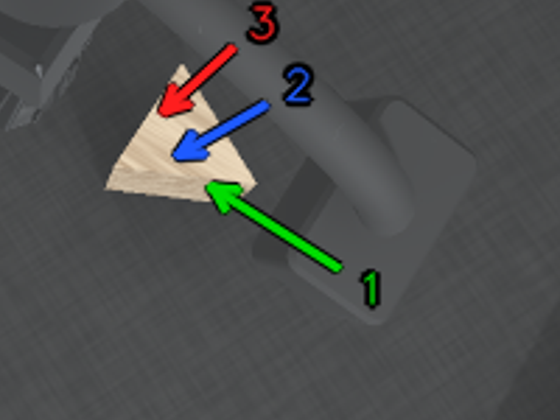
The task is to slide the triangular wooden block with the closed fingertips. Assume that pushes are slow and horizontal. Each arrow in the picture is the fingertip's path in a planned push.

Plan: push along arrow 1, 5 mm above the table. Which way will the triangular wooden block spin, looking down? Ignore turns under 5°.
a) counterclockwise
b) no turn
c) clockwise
b

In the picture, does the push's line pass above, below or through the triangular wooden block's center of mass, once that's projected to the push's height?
Through it

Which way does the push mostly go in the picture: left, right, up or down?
left

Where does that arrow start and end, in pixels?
From (337, 267) to (212, 187)
